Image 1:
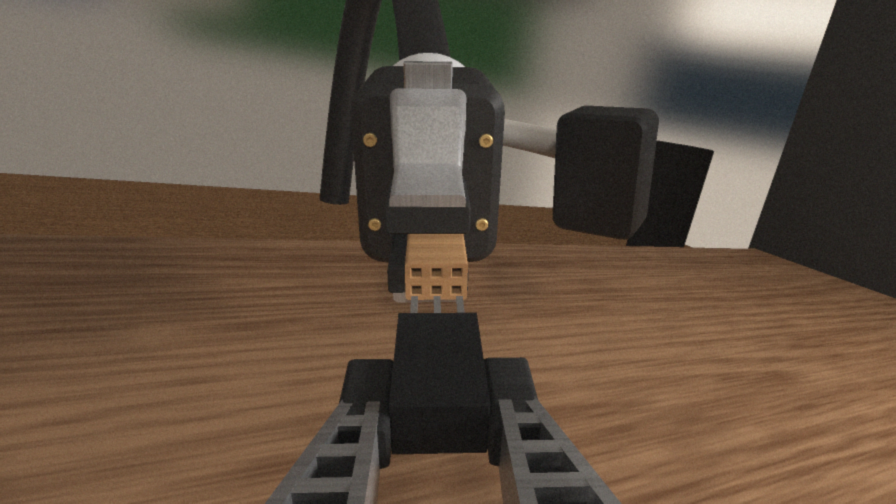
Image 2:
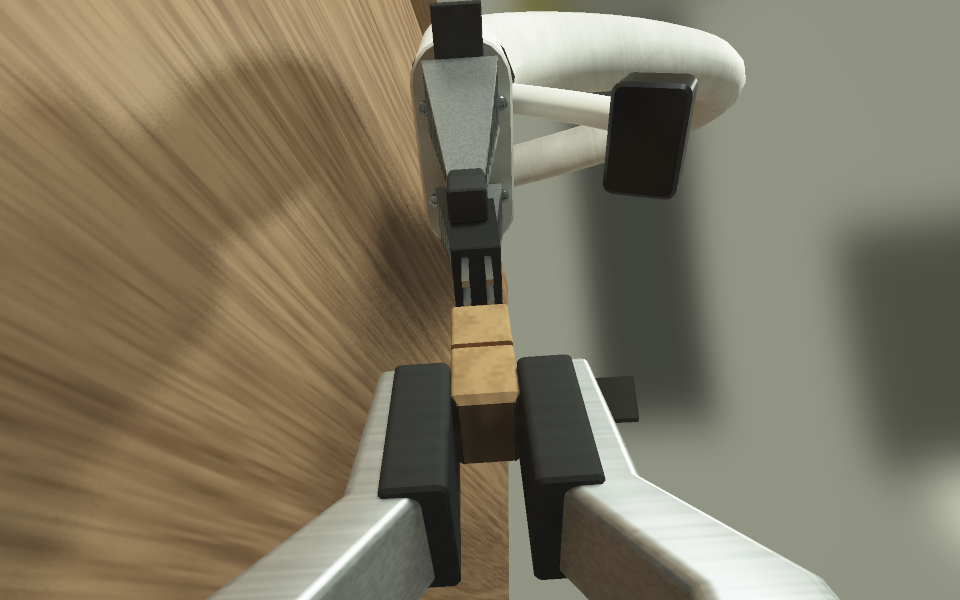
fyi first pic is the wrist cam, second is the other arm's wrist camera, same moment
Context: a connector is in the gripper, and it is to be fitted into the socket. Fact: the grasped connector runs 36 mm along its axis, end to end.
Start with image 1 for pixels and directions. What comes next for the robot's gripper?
It's lined up and straight, so push it straight in.
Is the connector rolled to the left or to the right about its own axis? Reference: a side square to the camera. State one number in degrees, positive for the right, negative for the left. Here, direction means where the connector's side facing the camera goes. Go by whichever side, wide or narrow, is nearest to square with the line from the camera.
+1
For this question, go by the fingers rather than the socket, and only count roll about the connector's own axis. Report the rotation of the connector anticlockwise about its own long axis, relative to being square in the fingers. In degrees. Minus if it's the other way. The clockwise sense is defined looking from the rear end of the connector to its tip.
0
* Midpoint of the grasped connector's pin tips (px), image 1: [437, 308]
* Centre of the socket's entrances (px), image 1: [436, 281]
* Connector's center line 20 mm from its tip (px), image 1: [438, 365]
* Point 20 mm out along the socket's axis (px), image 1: [437, 329]
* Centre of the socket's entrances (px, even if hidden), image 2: [481, 338]
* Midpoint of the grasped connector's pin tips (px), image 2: [479, 303]
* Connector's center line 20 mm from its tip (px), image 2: [476, 256]
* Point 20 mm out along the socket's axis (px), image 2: [477, 283]
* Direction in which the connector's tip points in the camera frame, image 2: [0.04, 0.56, -0.82]
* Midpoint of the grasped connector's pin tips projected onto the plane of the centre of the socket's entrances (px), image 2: [481, 338]
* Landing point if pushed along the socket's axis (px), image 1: [436, 281]
